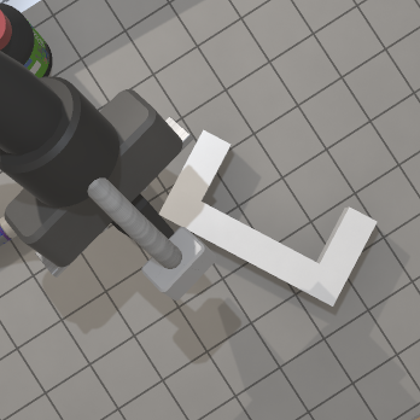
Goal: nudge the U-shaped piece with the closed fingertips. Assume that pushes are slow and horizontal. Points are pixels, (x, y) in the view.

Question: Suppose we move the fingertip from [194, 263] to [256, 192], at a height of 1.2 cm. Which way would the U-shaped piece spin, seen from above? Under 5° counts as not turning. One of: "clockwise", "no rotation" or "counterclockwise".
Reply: clockwise
